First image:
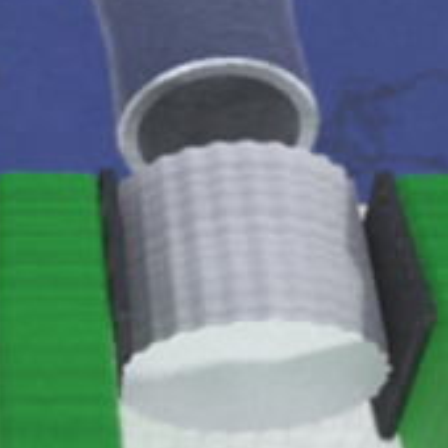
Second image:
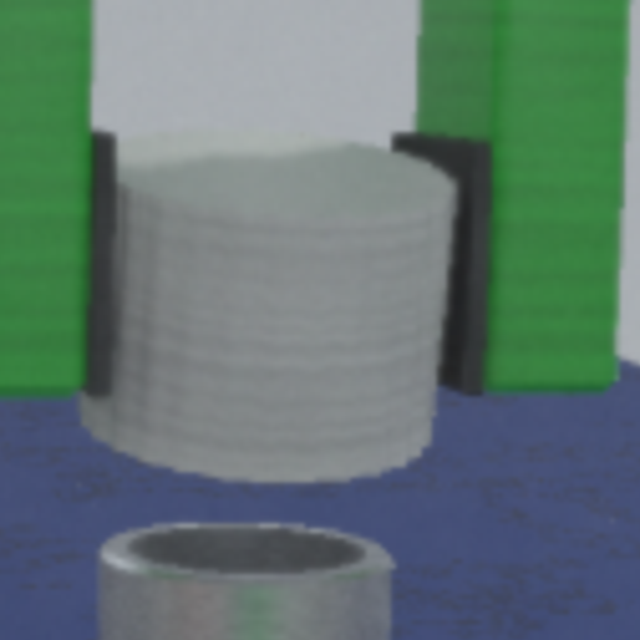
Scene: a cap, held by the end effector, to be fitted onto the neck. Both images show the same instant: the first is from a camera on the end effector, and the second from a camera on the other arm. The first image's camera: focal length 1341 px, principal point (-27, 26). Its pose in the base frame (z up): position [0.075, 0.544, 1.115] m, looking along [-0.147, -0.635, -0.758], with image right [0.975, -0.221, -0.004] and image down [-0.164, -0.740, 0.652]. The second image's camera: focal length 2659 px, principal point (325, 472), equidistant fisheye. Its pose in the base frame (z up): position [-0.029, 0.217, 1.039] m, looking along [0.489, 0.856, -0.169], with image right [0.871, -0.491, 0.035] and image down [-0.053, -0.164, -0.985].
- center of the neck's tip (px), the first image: (218, 134)
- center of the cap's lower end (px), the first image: (229, 210)
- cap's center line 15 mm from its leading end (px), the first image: (243, 322)
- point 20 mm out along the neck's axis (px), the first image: (241, 256)
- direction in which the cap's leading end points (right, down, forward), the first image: [0.01, -0.78, 0.63]
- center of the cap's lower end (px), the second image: (254, 421)
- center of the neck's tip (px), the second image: (246, 549)
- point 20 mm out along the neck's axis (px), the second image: (253, 321)
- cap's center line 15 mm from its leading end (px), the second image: (268, 252)
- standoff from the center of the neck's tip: 12 mm
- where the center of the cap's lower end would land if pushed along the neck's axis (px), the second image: (250, 552)
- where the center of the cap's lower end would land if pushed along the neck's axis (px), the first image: (216, 142)
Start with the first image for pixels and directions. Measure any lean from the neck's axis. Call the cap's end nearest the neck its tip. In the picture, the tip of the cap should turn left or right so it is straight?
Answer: left
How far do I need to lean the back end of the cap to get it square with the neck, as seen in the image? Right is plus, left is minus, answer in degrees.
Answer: 2.7°
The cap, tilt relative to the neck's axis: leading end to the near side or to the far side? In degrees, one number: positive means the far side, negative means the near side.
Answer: -10.2
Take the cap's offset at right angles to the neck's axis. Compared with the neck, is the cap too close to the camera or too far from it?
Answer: Too far
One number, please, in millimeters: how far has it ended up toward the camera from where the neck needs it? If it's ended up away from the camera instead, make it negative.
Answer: -1 mm
